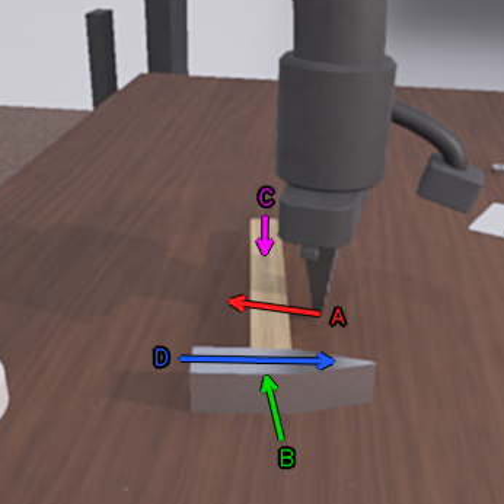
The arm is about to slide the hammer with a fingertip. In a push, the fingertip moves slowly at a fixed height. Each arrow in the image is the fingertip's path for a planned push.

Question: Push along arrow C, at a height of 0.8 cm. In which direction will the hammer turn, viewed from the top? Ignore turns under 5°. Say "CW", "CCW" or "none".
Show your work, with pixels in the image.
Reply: The push goes from (265, 217) to (264, 252).
In the image, it goes mostly down.
The center of mass is at (265, 366). Projected to the push's height, it's at (265, 373).
The push's line passes through the center of mass.
Pushing down, through the center of mass, slides it with almost no turn.
Answer: none
